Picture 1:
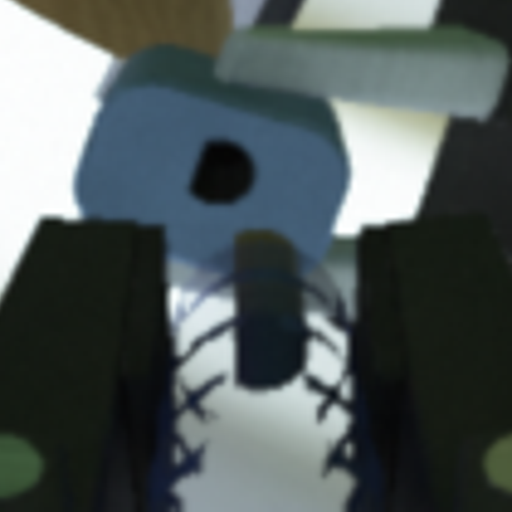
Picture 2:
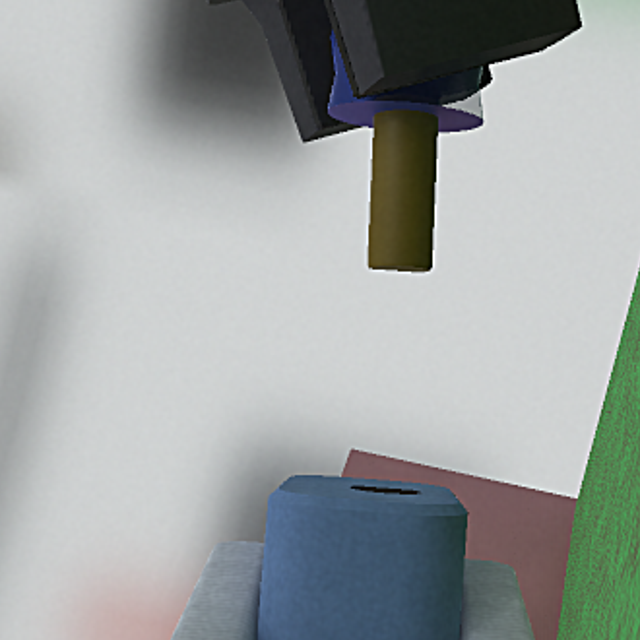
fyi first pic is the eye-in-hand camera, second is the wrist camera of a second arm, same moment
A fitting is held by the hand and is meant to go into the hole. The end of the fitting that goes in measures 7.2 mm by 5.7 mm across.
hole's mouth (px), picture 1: [218, 172]
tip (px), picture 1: [258, 261]
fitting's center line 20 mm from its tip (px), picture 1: [261, 353]
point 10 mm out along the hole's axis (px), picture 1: [215, 198]
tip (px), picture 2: [399, 269]
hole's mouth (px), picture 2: [385, 489]
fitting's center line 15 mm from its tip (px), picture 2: [405, 135]
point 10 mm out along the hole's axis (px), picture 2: [392, 402]
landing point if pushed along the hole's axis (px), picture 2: [382, 493]
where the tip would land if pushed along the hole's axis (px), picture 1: [257, 186]
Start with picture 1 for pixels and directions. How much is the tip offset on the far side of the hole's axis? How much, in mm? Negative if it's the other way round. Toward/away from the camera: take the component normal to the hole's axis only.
1.6
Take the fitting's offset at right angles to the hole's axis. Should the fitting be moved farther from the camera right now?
No
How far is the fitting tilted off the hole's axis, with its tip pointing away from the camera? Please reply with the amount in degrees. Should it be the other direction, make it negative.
-2
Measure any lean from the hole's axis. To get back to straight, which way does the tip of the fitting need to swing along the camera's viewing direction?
Away from the camera
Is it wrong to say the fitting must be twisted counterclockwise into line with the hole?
Yes
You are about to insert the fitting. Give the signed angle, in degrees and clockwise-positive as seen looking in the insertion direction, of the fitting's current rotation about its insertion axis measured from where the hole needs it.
-18°
